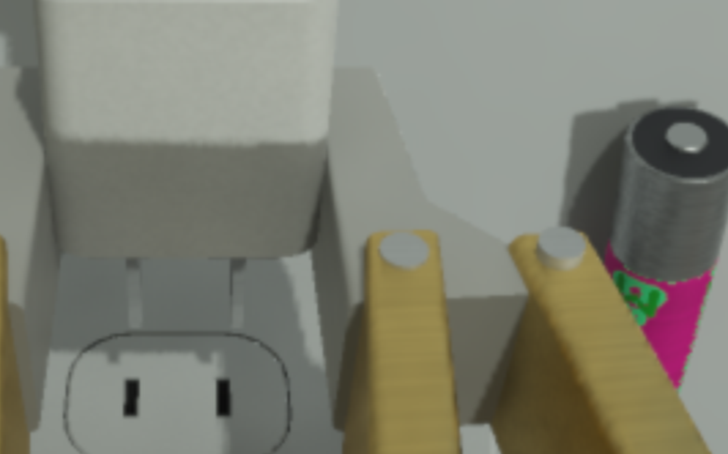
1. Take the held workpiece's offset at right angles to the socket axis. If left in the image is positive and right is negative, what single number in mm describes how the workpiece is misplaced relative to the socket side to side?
-1.3 mm
